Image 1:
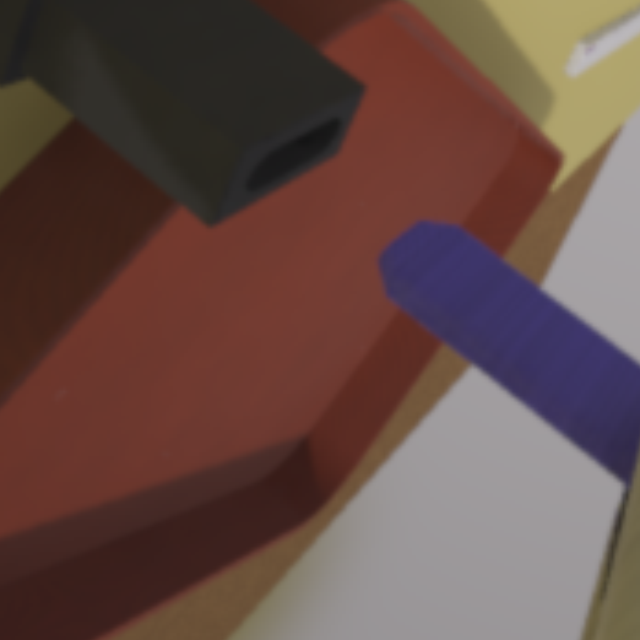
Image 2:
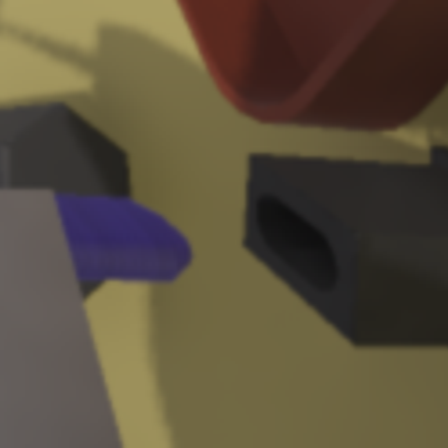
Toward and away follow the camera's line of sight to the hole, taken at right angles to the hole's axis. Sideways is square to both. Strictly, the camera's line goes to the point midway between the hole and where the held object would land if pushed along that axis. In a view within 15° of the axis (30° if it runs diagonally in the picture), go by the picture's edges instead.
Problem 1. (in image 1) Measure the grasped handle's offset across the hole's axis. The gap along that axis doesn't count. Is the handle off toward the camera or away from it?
toward
